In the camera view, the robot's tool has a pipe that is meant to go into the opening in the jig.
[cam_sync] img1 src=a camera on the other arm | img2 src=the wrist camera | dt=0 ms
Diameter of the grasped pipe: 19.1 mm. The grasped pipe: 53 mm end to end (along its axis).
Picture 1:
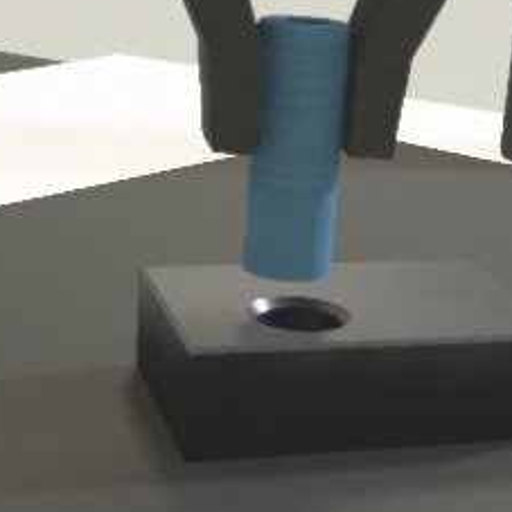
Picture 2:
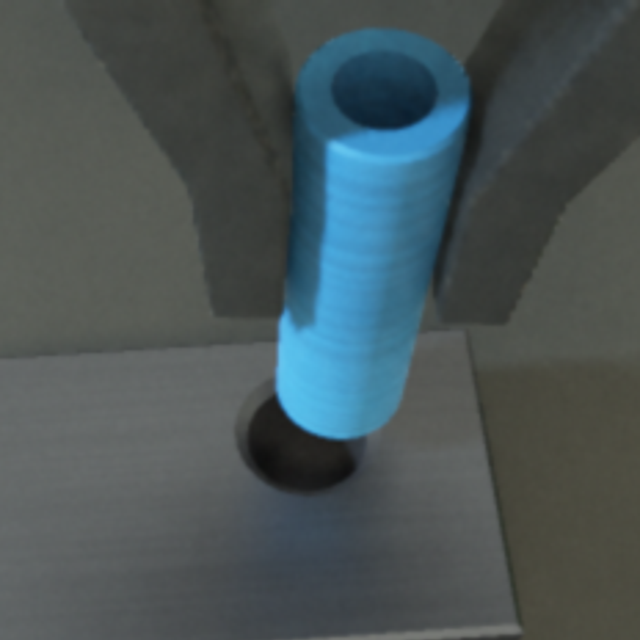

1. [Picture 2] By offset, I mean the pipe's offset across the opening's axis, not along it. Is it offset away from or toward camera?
Away

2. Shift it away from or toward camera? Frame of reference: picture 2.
Toward

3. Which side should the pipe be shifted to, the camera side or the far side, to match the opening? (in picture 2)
The camera side, 2.0 mm.

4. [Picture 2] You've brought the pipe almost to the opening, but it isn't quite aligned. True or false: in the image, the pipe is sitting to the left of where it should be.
False
